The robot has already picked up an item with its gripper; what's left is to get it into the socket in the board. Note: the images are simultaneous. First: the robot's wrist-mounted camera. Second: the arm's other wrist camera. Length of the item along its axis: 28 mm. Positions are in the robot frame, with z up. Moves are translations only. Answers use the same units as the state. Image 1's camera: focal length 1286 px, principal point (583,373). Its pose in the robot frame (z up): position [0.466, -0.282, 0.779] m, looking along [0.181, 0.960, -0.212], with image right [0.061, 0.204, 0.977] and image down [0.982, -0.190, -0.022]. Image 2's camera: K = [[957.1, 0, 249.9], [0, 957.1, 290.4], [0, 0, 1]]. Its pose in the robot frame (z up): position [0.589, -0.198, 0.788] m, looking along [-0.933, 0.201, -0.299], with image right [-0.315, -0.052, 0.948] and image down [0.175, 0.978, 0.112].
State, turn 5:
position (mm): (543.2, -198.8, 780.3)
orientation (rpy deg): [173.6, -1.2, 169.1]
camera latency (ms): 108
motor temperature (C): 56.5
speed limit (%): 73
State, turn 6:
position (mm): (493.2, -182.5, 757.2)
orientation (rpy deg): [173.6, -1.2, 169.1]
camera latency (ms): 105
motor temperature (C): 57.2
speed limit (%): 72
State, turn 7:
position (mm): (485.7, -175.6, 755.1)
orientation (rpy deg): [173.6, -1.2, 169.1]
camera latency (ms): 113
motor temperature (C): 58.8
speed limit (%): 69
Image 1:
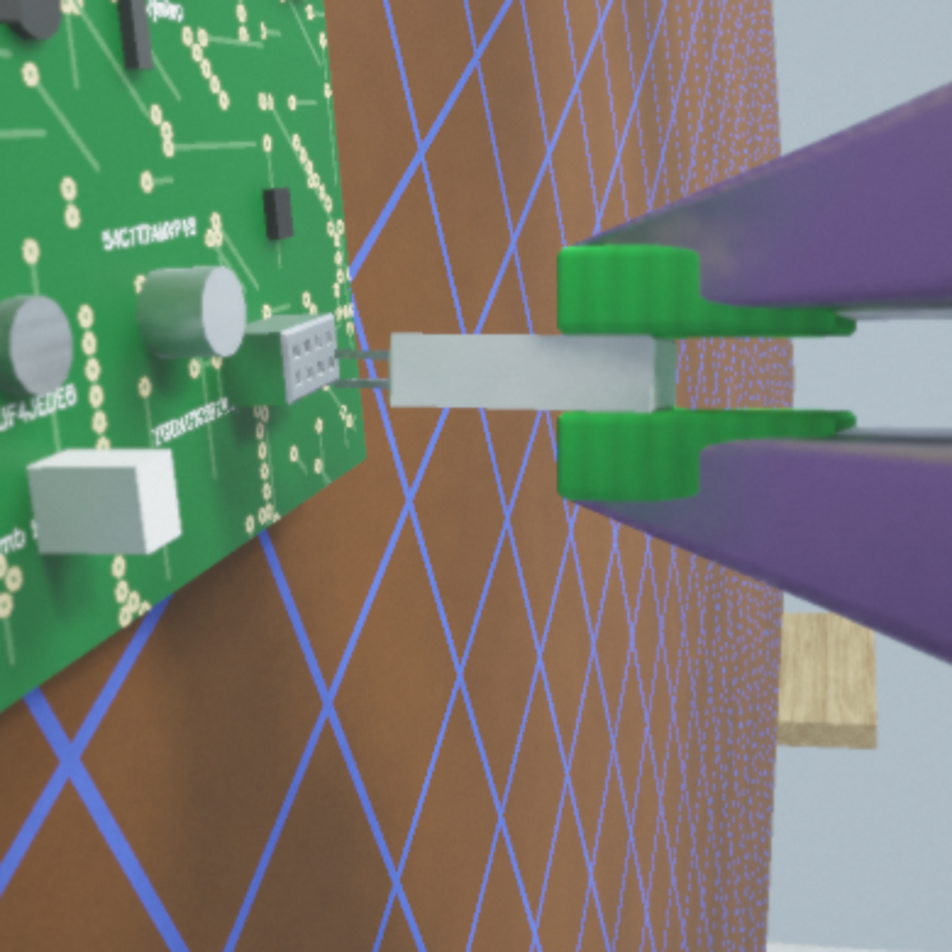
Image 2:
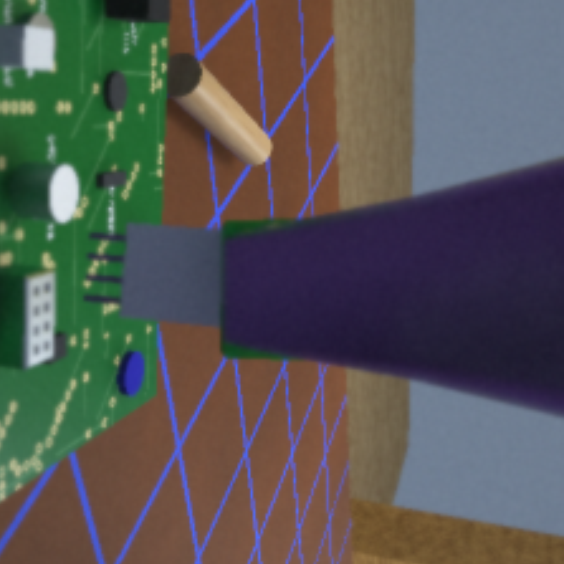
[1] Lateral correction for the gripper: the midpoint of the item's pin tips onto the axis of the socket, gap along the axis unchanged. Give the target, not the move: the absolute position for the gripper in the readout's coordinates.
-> (485.8, -168.2, 755.1)
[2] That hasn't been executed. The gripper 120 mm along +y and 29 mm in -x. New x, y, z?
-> (456.7, -55.6, 755.1)
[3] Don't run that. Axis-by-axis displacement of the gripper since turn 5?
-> (-57.5, 23.2, -25.2)
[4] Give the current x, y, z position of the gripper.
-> (485.7, -175.6, 755.1)
